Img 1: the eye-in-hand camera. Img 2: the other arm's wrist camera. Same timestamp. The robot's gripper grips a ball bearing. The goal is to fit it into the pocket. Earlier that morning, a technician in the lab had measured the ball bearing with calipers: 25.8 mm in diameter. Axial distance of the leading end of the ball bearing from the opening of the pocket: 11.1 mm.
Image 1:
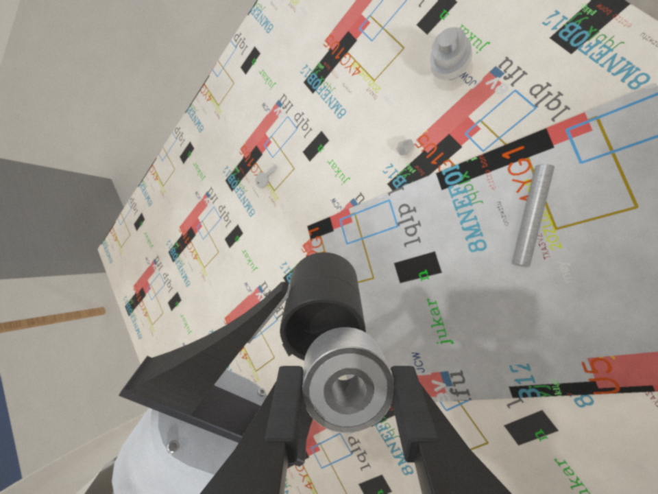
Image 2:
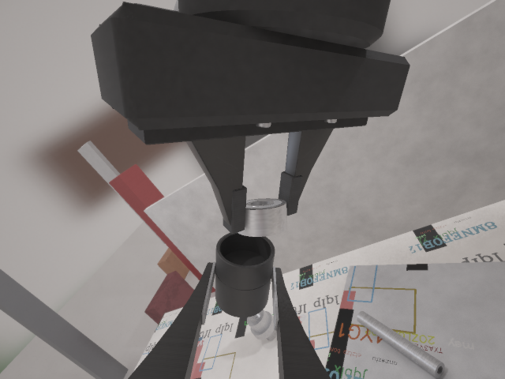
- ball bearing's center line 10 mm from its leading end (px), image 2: (260,208)
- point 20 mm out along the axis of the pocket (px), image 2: (248,213)
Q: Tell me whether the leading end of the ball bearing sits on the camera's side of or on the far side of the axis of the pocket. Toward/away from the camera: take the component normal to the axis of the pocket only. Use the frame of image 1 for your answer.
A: far side
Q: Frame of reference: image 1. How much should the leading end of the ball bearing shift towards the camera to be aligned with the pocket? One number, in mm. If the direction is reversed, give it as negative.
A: 3
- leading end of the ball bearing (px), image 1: (344,365)
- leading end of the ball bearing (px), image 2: (261,228)
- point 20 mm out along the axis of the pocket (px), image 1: (321,383)
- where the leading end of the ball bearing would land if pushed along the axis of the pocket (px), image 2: (260,245)
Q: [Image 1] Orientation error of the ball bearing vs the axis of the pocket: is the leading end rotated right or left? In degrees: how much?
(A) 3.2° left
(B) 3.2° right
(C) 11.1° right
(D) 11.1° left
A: A
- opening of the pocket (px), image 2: (245,246)
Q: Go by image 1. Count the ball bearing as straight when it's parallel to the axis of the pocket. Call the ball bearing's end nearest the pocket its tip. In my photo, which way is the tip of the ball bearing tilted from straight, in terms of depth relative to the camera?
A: Away from the camera
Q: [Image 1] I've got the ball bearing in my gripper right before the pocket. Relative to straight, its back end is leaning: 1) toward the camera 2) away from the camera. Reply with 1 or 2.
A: 1
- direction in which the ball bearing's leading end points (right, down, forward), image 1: [-0.05, -0.12, 0.99]
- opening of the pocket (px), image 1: (322,334)
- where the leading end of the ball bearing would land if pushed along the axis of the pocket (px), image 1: (342,340)
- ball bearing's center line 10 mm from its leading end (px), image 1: (347,384)
